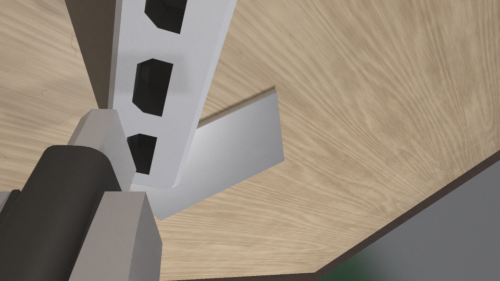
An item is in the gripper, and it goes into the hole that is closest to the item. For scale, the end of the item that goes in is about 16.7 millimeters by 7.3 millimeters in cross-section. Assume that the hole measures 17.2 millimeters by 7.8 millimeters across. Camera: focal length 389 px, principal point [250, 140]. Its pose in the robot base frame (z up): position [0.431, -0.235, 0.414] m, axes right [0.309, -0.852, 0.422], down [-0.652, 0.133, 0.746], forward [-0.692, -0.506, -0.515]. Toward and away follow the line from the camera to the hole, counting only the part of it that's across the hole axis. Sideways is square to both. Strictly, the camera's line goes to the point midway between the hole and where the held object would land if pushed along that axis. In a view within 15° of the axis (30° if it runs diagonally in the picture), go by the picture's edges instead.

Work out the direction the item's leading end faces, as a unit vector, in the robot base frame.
[0.01, -0.50, -0.87]

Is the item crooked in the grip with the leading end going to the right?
yes

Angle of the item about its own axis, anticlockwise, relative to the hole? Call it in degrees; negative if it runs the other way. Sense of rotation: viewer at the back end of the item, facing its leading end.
18.0

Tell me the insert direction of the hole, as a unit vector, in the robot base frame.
[0.00, -0.46, -0.89]

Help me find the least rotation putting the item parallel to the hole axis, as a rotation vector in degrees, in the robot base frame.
[2, 0, 0]

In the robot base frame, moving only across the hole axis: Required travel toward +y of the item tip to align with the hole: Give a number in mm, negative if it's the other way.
-3.9

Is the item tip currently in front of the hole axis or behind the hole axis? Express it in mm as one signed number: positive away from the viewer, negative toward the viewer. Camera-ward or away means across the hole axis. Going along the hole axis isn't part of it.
-1.9

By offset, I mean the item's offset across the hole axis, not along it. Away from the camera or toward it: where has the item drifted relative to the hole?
Toward it

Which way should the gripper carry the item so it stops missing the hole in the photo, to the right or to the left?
It should carry it to the right.

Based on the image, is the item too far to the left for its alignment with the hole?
Yes
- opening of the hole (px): [151, 88]
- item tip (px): [109, 140]
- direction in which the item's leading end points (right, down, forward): [0.06, -0.72, 0.69]
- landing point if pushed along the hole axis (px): [133, 75]
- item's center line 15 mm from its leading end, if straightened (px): [85, 205]
